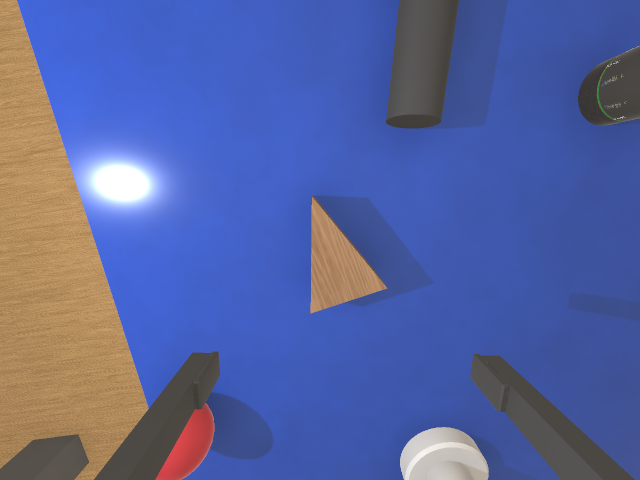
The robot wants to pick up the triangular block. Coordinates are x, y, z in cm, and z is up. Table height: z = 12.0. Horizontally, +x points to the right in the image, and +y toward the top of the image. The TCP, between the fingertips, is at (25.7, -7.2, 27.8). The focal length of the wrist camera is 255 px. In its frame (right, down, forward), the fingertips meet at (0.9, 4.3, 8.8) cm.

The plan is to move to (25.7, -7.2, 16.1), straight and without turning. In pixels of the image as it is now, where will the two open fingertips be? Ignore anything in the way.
(275, 264) and (385, 266)

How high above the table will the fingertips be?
4.1 cm

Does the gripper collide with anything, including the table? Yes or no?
No

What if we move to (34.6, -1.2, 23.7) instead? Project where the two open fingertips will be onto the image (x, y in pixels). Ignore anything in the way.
(440, 186) and (628, 189)

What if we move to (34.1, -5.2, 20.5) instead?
(400, 254) and (541, 256)

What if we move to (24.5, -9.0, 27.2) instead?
(198, 395) and (426, 397)

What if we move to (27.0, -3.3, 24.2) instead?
(272, 233) and (462, 235)
